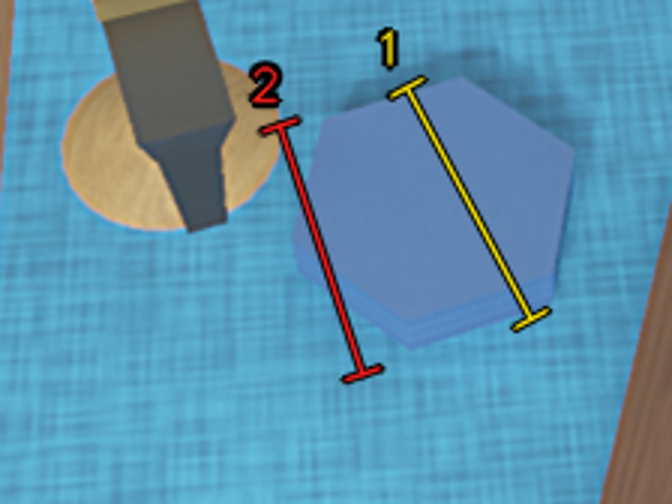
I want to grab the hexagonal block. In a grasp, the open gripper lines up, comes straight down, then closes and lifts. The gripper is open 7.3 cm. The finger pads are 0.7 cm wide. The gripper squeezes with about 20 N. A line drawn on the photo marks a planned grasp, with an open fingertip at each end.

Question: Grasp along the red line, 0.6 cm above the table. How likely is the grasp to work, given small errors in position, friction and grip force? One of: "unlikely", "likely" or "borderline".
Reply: unlikely
